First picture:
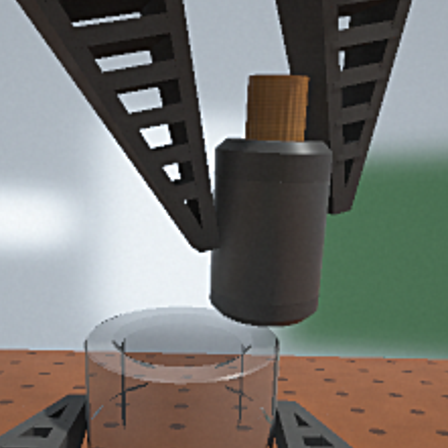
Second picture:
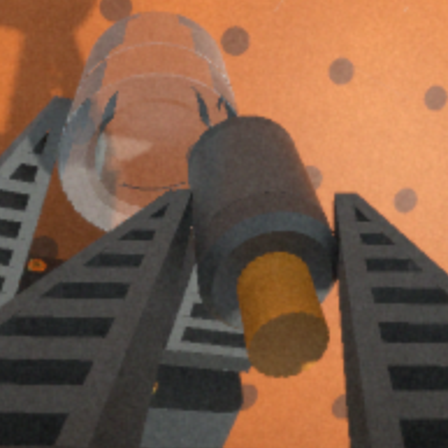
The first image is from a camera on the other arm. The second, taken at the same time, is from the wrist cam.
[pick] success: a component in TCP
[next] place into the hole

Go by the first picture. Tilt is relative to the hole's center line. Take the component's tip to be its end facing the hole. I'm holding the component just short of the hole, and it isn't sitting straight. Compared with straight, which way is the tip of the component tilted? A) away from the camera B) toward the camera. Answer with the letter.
A
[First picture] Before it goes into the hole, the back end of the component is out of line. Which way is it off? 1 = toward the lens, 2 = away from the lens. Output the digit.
1
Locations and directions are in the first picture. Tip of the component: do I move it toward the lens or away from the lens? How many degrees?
Toward the lens, 2°
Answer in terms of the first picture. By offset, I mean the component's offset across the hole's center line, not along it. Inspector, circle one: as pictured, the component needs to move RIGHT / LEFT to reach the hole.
Left
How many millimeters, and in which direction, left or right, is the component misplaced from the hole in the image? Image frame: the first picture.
16.9 mm, right
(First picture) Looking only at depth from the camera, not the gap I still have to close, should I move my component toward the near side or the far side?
Toward the near side.
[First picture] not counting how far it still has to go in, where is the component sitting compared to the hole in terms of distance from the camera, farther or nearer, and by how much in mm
farther, 7.2 mm
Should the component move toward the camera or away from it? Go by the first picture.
toward
